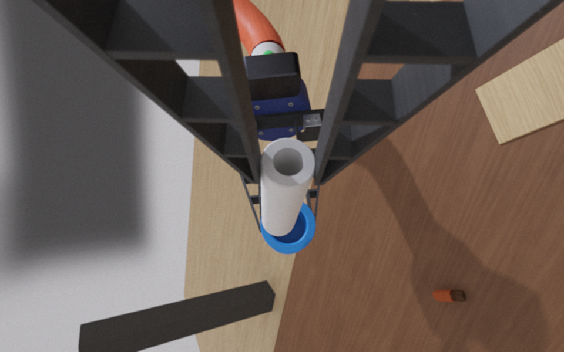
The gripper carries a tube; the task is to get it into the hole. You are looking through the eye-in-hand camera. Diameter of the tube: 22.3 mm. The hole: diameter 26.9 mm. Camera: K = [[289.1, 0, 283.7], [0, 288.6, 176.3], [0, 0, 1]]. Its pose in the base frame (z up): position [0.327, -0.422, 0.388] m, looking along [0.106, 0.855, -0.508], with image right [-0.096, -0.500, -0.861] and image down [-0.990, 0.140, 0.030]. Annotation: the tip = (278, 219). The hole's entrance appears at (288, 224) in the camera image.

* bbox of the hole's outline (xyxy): [269, 205, 306, 243]
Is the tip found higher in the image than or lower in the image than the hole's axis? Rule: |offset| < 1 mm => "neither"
higher
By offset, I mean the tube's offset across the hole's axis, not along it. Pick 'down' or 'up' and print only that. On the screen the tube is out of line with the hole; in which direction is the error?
up
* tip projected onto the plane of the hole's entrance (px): (278, 221)
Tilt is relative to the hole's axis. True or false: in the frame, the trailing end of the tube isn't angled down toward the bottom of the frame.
True
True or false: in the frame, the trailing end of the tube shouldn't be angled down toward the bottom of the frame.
False
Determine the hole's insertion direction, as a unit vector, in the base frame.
[-0.17, 0.86, -0.48]
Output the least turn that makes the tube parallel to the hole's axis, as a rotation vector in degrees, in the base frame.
[-4, -4, -6]
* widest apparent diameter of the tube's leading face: 33 px
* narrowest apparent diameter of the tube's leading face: 32 px
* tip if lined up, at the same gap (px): (288, 222)
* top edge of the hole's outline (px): (288, 205)
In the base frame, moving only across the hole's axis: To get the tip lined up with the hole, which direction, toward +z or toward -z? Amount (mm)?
5 mm -z
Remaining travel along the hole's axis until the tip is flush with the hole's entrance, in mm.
Hard to tell when looking along the axis: probably 2 to 24 mm. A side view would settle it.
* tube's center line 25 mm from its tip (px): (280, 208)
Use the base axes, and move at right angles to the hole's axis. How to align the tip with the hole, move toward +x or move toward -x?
-x
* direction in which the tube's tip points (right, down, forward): [-0.06, 0.40, 0.92]
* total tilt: 8 degrees
